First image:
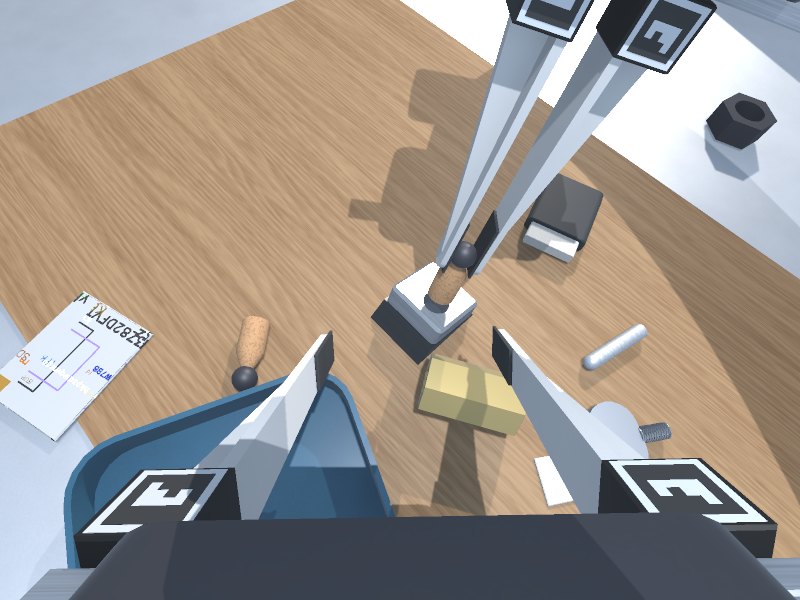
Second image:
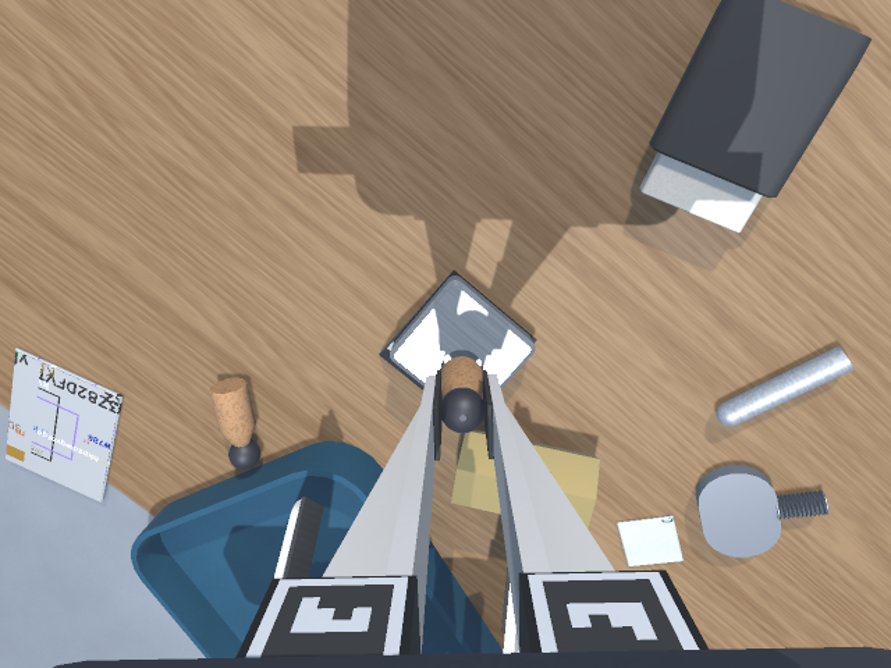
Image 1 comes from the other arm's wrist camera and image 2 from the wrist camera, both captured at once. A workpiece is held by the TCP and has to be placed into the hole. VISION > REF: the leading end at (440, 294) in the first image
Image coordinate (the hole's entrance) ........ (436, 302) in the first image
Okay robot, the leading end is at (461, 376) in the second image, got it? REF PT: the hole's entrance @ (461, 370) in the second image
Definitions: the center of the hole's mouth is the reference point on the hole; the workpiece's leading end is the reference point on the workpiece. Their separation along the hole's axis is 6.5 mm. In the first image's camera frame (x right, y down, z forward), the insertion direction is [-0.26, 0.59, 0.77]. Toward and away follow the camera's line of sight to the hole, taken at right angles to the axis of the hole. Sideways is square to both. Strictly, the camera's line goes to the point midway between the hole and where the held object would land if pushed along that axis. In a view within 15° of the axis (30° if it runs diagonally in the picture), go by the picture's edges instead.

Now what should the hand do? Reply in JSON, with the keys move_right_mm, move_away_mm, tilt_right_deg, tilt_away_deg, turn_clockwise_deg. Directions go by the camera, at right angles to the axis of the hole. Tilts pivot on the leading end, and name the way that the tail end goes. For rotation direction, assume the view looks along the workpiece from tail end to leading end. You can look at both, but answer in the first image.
{"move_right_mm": 0.0, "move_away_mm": 0.1, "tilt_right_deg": 0, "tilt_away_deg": 0, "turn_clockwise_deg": 0}
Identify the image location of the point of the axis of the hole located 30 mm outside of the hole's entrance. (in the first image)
(458, 262)
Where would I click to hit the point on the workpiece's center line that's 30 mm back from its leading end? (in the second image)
(462, 411)
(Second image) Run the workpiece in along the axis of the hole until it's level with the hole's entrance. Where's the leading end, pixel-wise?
(461, 370)
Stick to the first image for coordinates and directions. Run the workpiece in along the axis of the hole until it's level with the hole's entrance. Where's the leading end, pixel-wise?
(436, 302)
